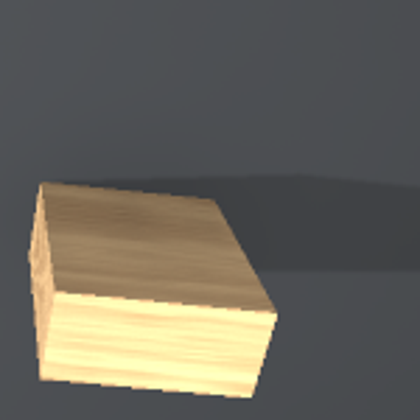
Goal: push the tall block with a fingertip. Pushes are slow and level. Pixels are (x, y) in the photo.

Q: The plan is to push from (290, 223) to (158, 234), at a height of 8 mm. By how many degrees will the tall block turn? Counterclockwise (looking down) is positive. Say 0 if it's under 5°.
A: 0
